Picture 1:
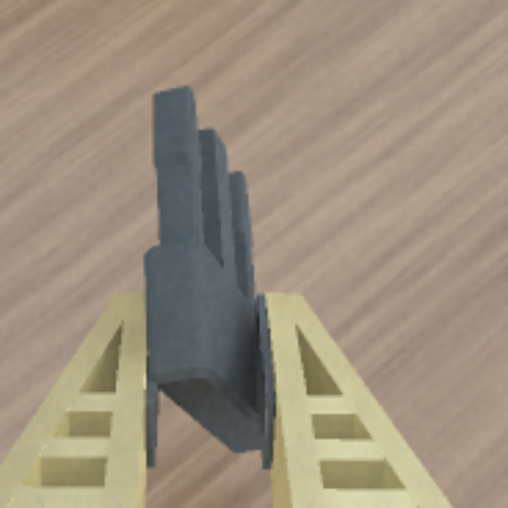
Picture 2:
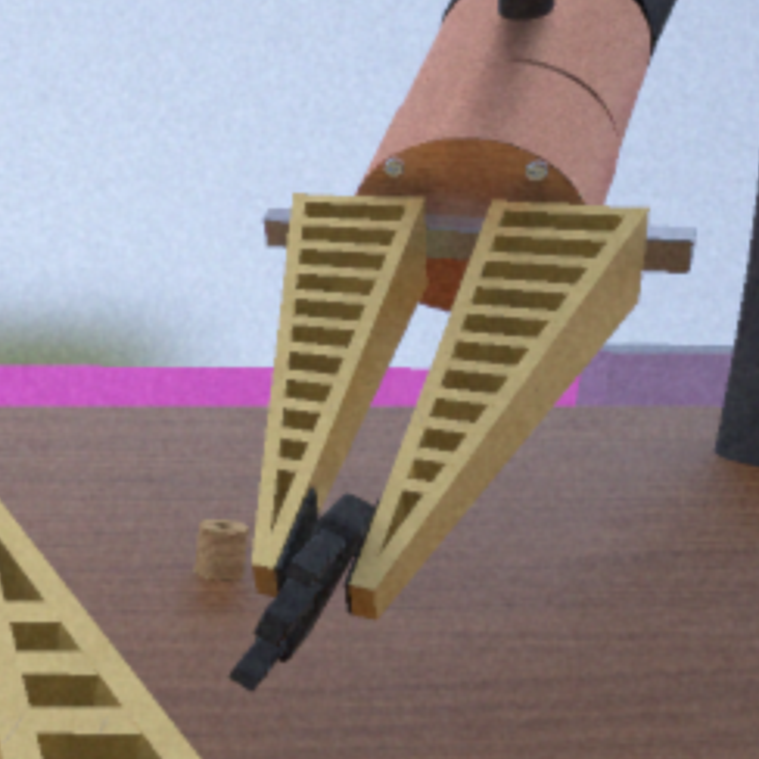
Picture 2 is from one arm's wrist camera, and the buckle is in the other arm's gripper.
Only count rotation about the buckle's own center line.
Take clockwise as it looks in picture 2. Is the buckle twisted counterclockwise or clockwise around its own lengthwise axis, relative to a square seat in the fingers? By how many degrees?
19.6° clockwise

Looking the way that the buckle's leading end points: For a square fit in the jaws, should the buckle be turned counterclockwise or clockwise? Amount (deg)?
19.6° clockwise

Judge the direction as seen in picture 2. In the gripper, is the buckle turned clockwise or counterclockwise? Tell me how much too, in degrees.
19.6° clockwise
